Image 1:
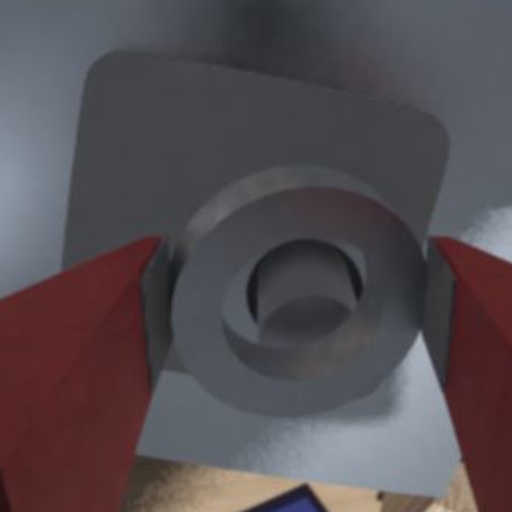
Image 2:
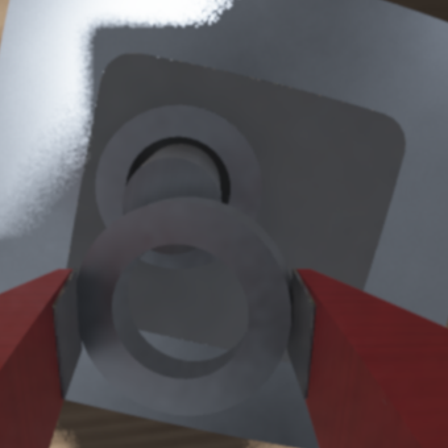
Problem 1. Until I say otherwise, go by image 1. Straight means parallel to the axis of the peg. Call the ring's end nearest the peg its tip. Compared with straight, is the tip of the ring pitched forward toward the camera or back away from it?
The tip is pitched forward toward the camera.
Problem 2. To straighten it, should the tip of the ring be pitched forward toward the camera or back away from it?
The tip should be pitched back away from the camera.
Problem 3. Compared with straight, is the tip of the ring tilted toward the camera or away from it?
The tip is tilted 6° toward the camera.
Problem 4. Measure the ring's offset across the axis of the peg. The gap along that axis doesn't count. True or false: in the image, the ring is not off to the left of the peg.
False
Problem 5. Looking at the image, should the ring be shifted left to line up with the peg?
No
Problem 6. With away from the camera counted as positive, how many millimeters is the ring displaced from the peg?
-17.3 mm
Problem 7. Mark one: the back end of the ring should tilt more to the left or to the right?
left
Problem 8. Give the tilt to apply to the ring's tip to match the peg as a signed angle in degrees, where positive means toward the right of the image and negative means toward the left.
+9°
